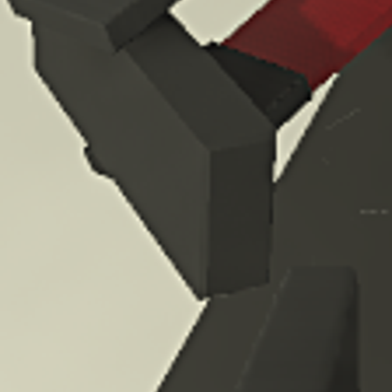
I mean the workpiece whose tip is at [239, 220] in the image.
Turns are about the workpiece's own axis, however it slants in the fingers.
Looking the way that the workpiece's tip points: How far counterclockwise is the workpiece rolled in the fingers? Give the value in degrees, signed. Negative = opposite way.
21
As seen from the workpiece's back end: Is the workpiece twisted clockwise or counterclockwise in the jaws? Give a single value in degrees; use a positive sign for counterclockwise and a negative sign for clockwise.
21
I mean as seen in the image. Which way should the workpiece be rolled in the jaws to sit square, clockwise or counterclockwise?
Counterclockwise
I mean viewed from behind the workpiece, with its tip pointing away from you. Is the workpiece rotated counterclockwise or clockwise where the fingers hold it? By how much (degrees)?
Counterclockwise, 21°
